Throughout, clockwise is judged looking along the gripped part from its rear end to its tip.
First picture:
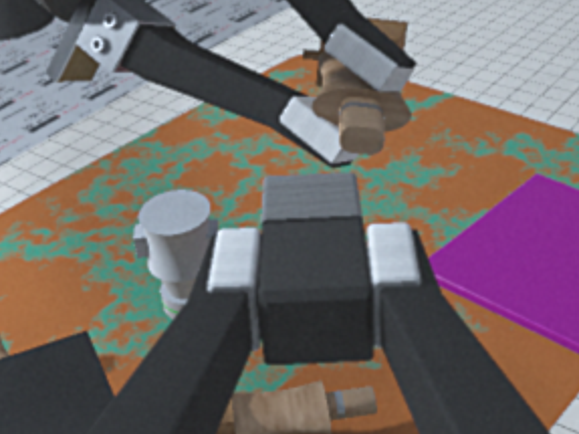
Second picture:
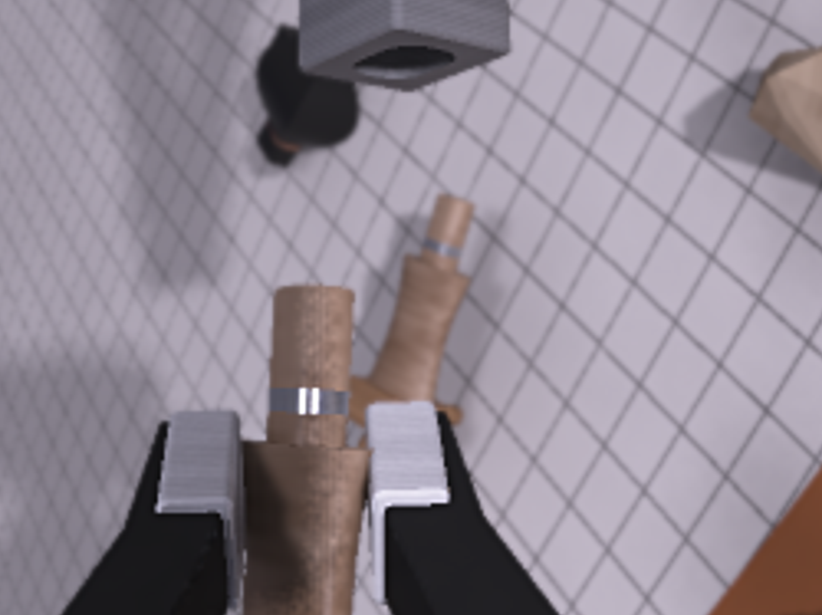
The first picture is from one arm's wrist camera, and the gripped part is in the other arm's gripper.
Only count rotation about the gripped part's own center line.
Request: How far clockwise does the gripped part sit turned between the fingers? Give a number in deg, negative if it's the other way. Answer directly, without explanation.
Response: 25.5
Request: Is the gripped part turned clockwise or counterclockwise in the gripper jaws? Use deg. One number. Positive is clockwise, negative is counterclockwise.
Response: 25.5
